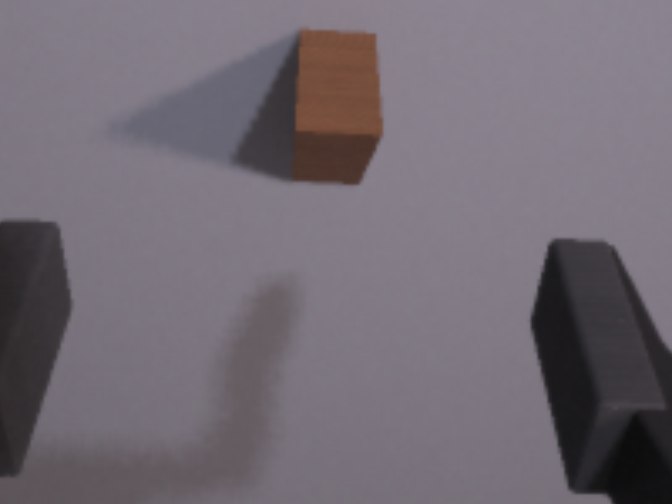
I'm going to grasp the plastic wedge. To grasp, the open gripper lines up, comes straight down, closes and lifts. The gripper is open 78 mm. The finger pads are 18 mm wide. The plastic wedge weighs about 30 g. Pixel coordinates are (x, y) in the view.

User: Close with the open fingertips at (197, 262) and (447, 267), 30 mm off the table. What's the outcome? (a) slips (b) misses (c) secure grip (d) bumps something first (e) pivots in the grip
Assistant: b
